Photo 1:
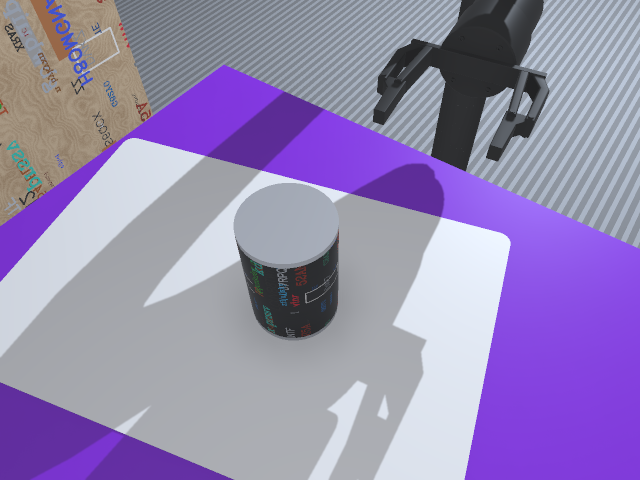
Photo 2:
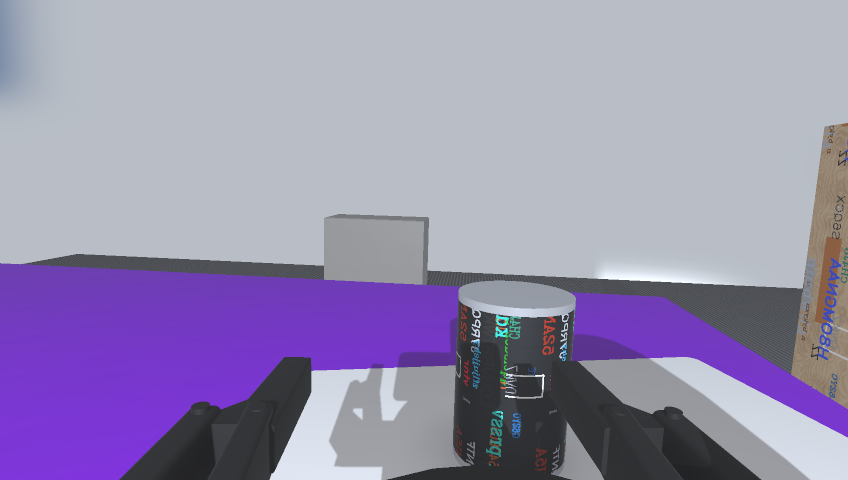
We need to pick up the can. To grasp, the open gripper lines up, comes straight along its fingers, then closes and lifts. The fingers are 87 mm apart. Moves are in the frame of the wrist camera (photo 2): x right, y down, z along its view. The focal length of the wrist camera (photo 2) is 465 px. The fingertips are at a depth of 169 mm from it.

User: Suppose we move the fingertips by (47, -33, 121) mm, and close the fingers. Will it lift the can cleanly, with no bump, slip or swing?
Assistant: No.

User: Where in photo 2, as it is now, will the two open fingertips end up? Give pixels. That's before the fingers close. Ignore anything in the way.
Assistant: (434, 265) and (572, 268)

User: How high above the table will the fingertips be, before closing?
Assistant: 129 mm
